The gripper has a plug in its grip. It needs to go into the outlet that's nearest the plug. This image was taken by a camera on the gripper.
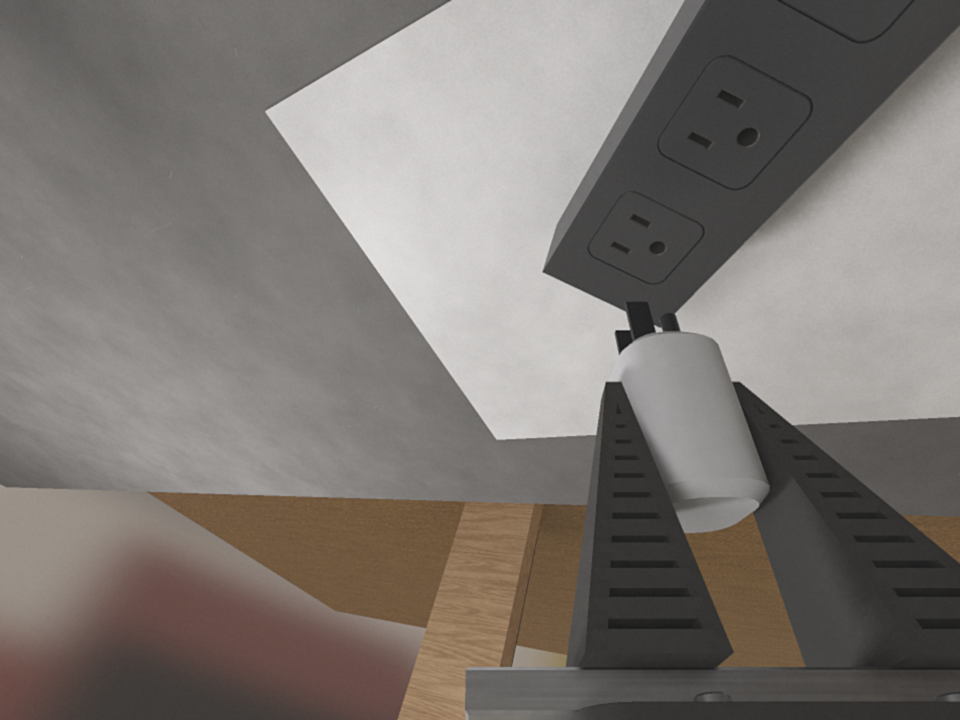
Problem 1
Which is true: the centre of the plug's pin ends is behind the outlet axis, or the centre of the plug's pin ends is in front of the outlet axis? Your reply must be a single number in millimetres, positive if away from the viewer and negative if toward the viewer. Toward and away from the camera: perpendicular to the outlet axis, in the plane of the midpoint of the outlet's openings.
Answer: -2.3
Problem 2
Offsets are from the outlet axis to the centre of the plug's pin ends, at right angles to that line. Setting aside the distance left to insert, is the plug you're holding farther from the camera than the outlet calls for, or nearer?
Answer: Nearer
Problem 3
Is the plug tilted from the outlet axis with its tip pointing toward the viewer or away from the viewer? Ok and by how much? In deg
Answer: Toward, 9°
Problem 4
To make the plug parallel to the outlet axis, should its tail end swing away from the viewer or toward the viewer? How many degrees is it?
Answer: Toward, 9°
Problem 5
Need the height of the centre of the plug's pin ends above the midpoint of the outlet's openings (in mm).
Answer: 43.6 mm
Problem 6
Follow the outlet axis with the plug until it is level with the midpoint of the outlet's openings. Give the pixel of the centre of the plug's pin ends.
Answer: (652, 235)
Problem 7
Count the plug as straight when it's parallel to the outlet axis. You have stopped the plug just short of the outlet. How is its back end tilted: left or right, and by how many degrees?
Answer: Right, 14°
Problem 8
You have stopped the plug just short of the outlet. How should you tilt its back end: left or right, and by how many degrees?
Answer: Left, 14°
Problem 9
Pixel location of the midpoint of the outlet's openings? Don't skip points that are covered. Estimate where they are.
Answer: (643, 241)
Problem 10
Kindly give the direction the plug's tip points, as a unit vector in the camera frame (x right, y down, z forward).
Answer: [0.00, -0.81, 0.58]
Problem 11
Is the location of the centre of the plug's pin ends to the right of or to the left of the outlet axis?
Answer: Right
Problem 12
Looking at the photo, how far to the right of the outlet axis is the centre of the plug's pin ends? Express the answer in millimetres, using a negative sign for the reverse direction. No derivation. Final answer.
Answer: 3.1
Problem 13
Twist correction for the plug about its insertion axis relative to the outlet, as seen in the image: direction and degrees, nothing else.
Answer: clockwise 19°
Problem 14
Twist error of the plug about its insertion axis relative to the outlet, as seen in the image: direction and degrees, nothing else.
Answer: counterclockwise 19°
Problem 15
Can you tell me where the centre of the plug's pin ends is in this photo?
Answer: (647, 317)
